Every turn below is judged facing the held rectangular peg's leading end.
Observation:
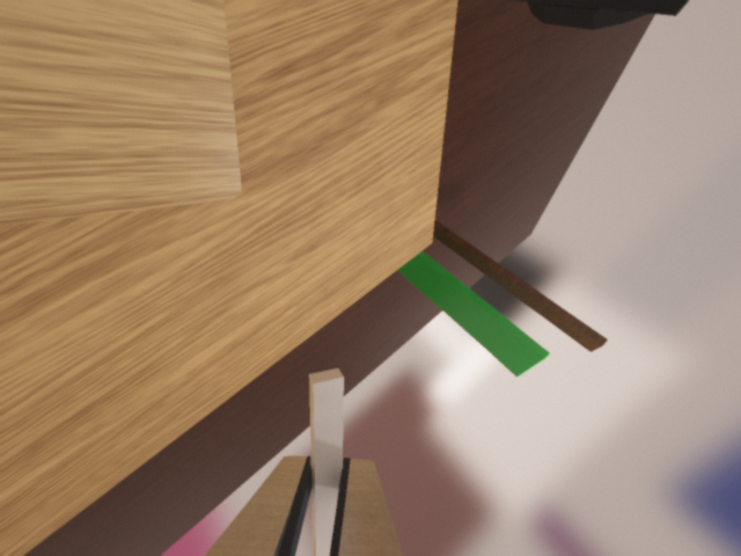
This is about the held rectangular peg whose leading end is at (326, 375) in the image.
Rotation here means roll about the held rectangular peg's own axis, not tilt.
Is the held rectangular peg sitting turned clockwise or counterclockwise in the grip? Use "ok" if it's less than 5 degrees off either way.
Counterclockwise
